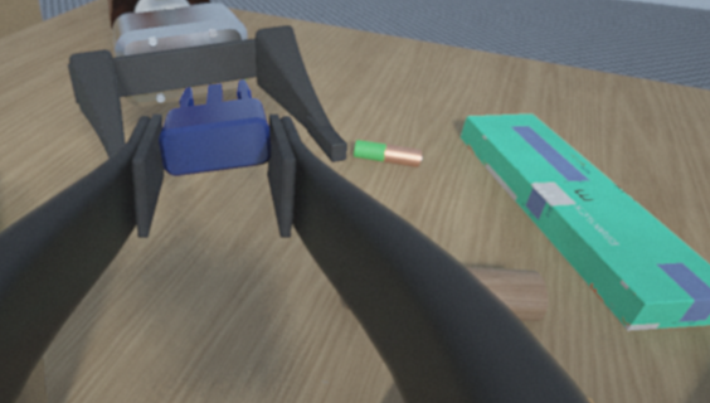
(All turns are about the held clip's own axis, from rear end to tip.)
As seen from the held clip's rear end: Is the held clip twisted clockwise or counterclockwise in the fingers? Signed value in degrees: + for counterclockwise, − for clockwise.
+8
